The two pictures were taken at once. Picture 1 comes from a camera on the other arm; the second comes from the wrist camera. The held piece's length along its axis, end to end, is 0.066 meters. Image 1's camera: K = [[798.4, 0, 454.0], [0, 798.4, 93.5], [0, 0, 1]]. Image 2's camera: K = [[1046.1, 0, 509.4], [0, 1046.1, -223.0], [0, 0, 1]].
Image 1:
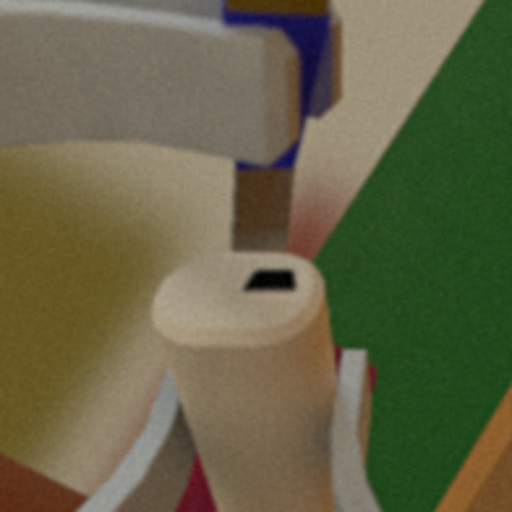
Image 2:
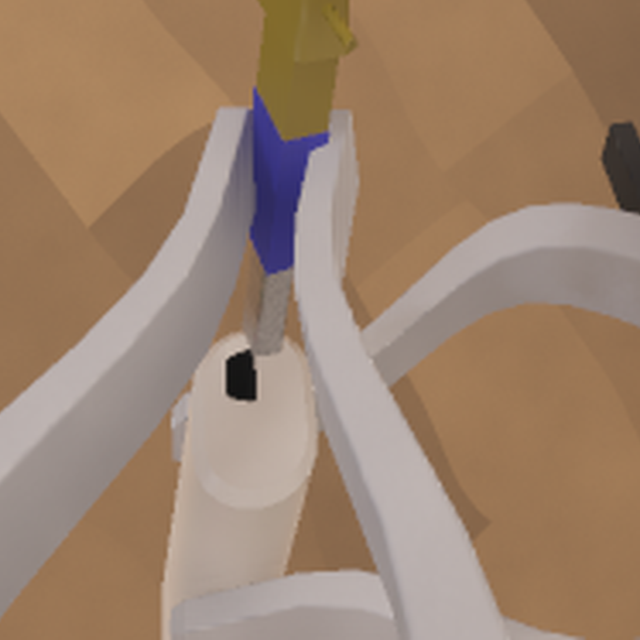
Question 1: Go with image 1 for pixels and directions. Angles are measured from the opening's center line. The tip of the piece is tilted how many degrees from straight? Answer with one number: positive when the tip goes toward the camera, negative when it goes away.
-4°
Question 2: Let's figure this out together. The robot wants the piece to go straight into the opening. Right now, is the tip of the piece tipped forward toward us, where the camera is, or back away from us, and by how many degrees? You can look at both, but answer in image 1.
Back away from us, 4 degrees.
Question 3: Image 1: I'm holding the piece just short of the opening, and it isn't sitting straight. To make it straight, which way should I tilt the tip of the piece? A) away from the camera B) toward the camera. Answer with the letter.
B
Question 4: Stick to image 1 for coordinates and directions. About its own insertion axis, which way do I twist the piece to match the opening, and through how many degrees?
Clockwise, through 14 degrees.
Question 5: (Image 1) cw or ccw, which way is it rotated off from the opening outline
ccw
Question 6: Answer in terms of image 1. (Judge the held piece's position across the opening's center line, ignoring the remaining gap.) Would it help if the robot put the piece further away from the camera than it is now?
Yes
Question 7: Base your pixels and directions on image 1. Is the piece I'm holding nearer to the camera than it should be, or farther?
It's nearer than it should be.
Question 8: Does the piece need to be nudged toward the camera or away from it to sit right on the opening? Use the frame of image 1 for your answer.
Away from it
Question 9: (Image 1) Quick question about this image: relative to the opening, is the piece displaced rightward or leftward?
It's displaced leftward.
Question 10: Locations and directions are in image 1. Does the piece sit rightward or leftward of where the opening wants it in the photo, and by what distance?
Leftward, 1 mm
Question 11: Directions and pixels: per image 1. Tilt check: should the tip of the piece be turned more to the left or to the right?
right
